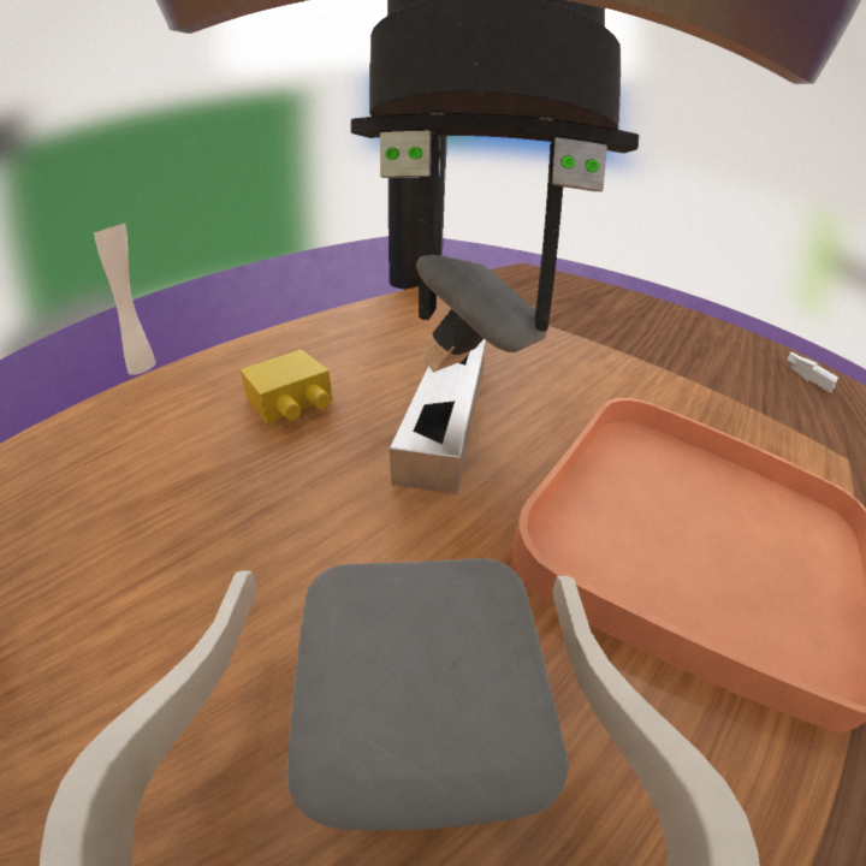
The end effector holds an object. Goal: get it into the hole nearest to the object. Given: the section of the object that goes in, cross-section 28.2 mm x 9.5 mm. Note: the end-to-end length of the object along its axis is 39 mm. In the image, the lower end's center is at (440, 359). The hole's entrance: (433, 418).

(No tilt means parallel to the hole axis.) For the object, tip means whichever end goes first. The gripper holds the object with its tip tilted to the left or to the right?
The tip is tilted to the left.
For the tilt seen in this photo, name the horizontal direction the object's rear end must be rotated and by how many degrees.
Left, 34°
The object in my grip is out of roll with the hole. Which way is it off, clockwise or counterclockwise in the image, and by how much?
Clockwise, by 21°.
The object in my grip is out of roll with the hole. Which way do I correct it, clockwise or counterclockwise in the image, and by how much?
Counterclockwise, by 21°.
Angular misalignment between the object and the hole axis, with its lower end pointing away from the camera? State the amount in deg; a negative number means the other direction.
+5
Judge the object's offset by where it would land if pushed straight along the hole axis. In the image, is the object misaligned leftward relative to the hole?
No
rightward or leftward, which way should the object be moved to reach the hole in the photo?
leftward
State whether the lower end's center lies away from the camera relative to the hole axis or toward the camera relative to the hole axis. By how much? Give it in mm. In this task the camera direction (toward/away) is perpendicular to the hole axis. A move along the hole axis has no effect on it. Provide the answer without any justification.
Away, 15.8 mm
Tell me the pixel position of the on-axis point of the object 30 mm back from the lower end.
(484, 305)
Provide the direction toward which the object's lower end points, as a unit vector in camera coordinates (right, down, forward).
[-0.57, 0.63, 0.54]
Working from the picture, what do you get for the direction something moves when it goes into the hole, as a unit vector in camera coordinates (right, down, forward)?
[-0.01, 0.82, 0.57]
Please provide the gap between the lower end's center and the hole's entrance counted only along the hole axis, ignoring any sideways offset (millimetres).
19.5 mm
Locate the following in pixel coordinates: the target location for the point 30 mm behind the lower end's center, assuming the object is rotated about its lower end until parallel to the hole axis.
(441, 290)
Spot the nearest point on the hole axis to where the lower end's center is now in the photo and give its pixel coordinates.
(434, 376)
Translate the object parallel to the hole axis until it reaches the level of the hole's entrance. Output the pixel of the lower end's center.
(439, 399)
